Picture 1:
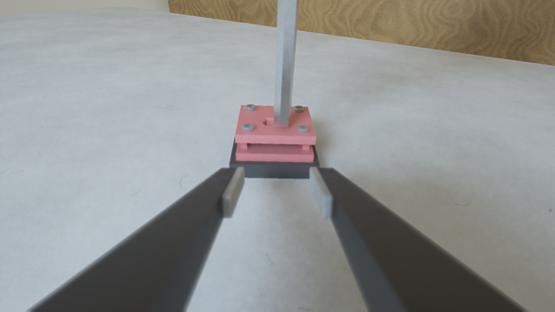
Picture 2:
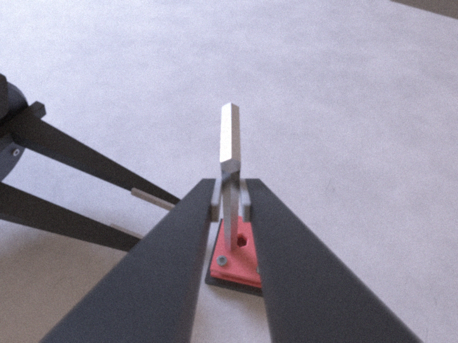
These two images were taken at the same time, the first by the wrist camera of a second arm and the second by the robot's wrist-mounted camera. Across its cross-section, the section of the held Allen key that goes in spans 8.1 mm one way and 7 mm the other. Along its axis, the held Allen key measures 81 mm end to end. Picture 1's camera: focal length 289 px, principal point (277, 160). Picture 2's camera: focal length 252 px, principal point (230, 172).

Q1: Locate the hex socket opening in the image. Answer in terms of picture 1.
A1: (271, 121)
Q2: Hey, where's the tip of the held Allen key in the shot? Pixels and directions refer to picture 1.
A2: (281, 124)
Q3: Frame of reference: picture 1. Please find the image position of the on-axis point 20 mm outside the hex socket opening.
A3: (272, 81)
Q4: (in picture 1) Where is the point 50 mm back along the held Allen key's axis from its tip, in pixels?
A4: (288, 5)
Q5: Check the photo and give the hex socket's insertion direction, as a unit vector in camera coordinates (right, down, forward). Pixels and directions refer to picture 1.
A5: [-0.04, 0.83, 0.55]
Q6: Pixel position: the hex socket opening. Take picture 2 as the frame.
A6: (241, 240)
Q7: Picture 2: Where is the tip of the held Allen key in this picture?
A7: (230, 245)
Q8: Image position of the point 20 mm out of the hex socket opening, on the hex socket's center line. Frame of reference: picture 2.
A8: (243, 225)
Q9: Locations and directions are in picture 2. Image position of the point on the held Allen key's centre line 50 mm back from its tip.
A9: (230, 198)
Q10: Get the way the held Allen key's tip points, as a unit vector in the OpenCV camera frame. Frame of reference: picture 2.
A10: [0.00, 0.63, 0.77]
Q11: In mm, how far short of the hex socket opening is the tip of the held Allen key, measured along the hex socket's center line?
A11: 1.4 mm
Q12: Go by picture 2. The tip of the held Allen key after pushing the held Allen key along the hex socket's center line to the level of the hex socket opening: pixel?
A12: (230, 246)
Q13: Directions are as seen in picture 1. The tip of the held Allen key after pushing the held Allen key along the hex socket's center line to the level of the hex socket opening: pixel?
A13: (281, 127)
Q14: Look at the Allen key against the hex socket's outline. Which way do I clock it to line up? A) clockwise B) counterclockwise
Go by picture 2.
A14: A
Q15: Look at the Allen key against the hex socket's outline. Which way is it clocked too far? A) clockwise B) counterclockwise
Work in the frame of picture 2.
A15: B
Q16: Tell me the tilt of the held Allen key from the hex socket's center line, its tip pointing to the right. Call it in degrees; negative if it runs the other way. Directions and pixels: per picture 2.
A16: 3
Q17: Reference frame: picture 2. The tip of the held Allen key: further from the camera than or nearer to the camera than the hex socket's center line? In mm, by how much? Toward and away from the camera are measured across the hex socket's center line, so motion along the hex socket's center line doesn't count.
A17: Nearer, 4.7 mm
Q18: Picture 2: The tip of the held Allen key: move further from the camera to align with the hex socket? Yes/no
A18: Yes
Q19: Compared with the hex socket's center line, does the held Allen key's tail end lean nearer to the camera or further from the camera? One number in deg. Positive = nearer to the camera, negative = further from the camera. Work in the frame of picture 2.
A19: 0
